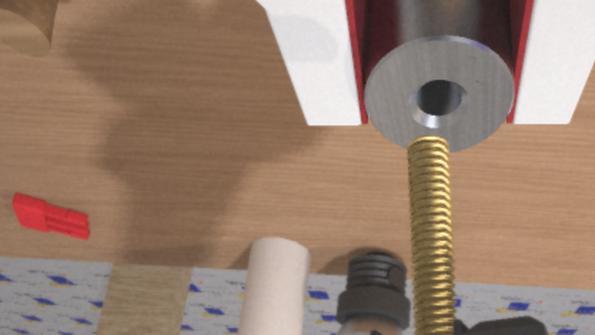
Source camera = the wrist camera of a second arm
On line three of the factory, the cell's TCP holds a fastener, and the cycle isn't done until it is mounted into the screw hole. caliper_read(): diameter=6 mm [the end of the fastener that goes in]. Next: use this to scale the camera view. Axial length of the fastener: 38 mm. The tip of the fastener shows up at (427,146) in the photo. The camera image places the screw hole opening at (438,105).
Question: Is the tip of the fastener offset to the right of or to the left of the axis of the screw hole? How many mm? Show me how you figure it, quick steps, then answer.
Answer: Tip at (427,146), screw hole at (438,105)
Gap along the axis ≈ 11.6 mm
Pushed straight in, it lands at (427,78)
Its miss has a component of 10.8 px to the left
Scale that way ≈ 6.7 px/mm
Offset = 10.8 / 6.7 = 1.6 mm
Answer: left, 1.6 mm
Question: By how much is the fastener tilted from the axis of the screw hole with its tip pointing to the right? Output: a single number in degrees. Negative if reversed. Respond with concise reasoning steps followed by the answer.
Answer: Tip at (427,146)
20 mm back along its center line: (433,286)
If it were straight, that would be at (428,278)
The difference has a component of 5.4 px to the right
At about 7.71 px/mm, that's 5.4 / 7.71 = 0.7 mm
Its rear end leans asin(0.7 / 20) = 2° that way, so its tip points to the left
Answer: -2
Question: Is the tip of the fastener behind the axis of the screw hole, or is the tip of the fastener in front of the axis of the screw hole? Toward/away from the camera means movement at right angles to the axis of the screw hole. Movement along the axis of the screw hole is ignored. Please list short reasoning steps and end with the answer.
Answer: Tip at (427,146), screw hole at (438,105)
Gap along the axis ≈ 11.6 mm
Pushed straight in, it lands at (427,78)
Its miss has a component of 27.0 px toward the viewer
Scale that way ≈ 5.36 px/mm
Offset = 27.0 / 5.36 = 5.0 mm
Answer: in front
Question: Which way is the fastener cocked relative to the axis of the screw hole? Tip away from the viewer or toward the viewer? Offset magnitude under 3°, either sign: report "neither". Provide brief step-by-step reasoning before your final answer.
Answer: If it were straight, the fastener would be seen about 50° from end-on
It's seen about 59° from end-on
Its rear end leans 59 - 50 = 9° away from the viewer, so its tip points toward the viewer
Answer: toward
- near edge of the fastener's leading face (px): (427,133)
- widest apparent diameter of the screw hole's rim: 46 px
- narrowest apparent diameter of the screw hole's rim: 35 px
